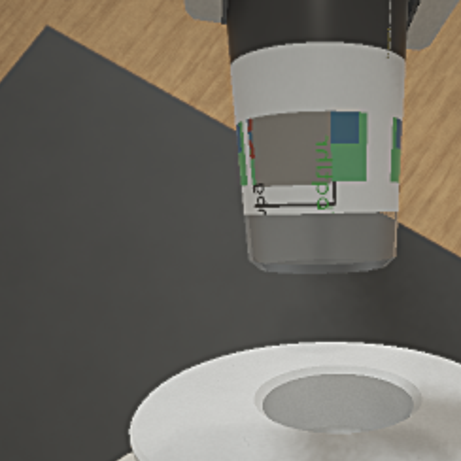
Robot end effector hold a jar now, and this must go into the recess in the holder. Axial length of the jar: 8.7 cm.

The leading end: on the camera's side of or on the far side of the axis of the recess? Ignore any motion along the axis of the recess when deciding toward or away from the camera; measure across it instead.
far side
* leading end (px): (322, 265)
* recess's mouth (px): (337, 393)
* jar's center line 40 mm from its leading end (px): (317, 48)
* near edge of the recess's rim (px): (339, 429)
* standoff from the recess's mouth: 31 mm
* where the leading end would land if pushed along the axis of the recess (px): (324, 387)
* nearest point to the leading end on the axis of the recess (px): (337, 268)
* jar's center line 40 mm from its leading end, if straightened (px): (318, 46)
